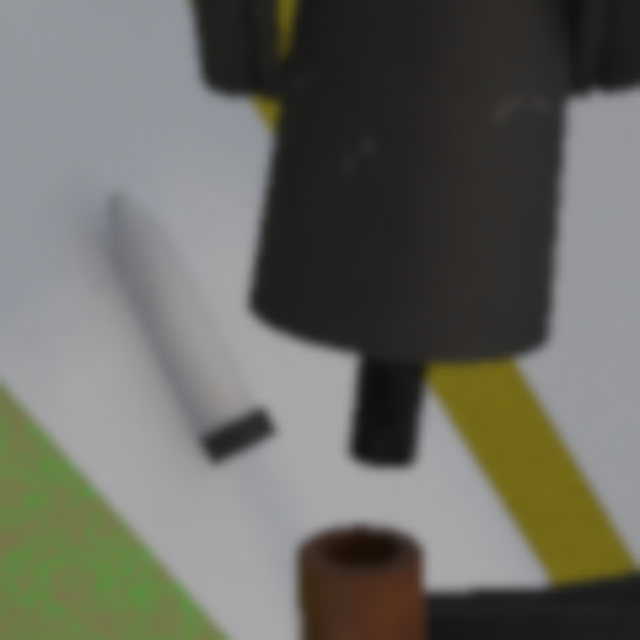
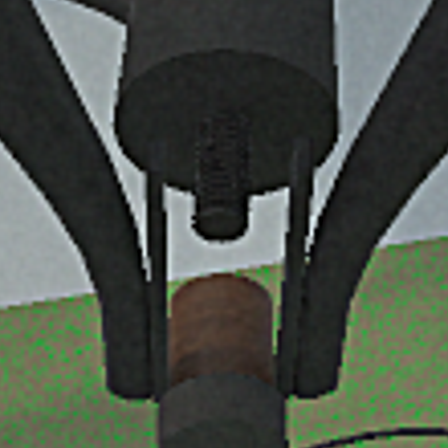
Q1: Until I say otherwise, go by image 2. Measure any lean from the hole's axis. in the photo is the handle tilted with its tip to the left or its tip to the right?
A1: left
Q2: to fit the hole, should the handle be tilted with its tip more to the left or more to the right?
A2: right
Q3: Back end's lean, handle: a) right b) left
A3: a
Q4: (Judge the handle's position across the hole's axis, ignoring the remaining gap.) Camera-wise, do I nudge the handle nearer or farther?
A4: farther
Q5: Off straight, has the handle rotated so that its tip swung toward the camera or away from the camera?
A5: Away from the camera
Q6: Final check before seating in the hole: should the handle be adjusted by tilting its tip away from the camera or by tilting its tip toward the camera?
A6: It should be adjusted by tilting its tip 6° toward the camera.
